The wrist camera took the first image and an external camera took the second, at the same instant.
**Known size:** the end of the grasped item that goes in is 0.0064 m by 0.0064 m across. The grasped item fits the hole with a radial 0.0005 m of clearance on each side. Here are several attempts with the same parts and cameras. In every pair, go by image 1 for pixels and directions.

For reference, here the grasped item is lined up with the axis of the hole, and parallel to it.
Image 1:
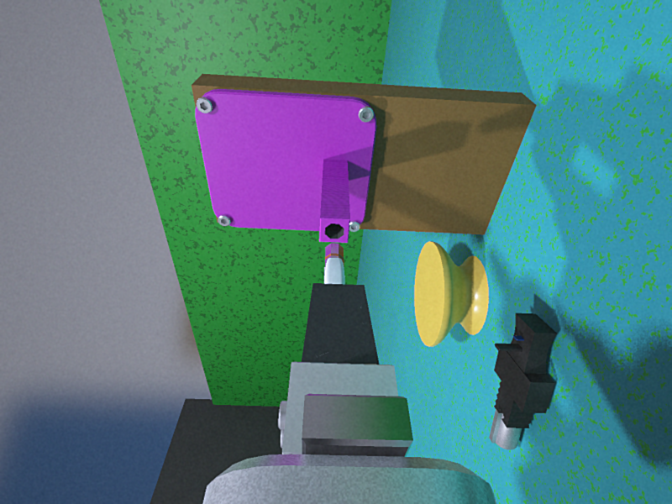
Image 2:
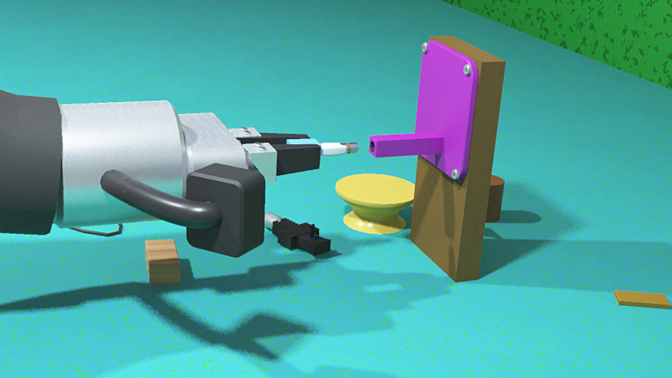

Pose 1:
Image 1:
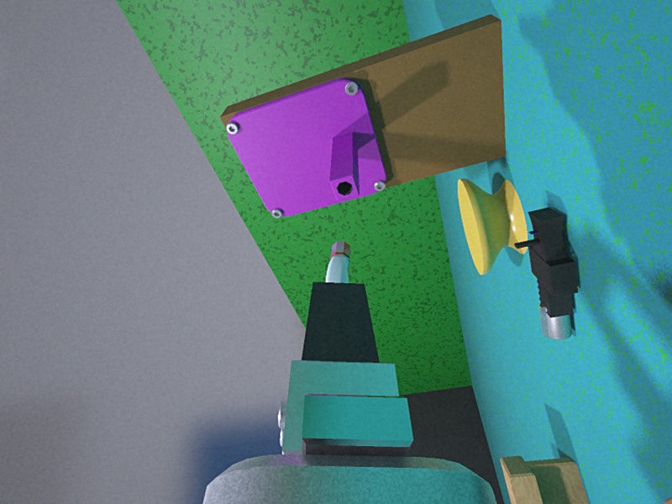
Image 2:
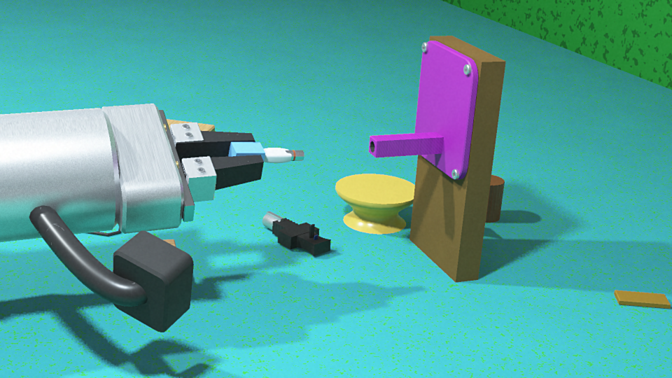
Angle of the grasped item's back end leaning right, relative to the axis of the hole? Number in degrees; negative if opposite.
-4
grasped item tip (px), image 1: (341, 248)
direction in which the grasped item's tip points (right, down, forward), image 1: [0.09, -0.67, 0.74]

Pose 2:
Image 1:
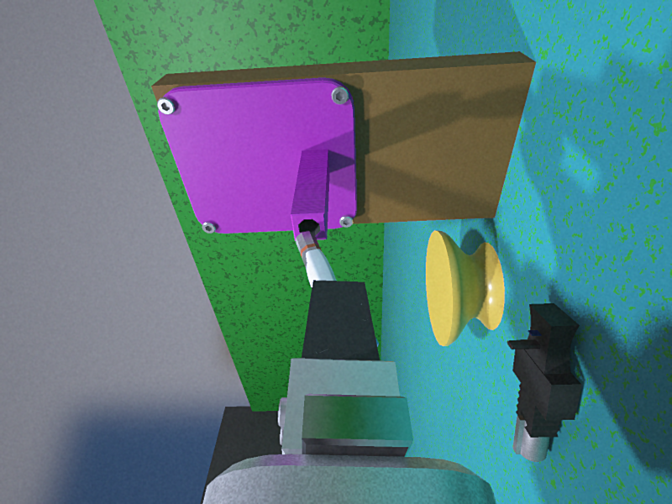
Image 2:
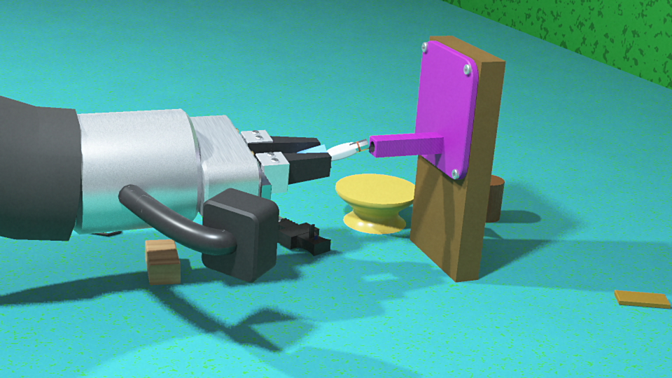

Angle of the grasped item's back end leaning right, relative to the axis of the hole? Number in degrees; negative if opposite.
22
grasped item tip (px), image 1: (304, 237)
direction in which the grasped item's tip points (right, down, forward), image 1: [-0.35, -0.76, 0.55]

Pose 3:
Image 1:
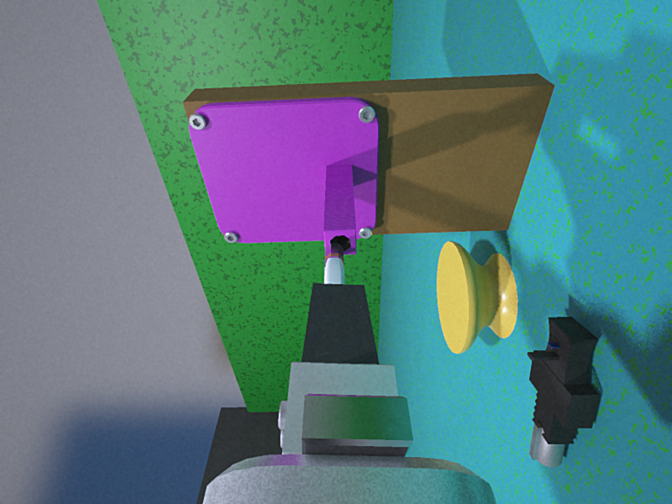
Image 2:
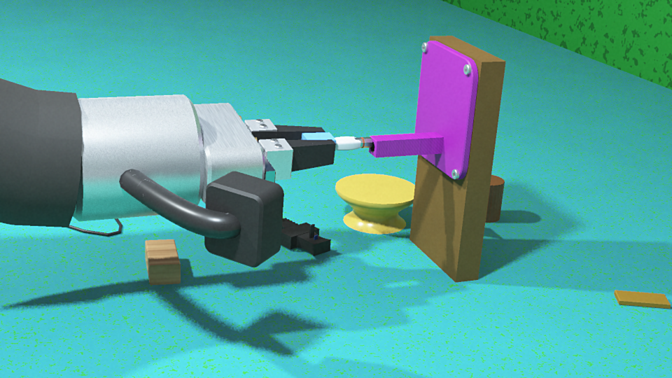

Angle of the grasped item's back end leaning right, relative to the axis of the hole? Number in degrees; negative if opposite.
0
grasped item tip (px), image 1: (334, 249)
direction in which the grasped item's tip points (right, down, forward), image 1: [0.00, -0.65, 0.76]
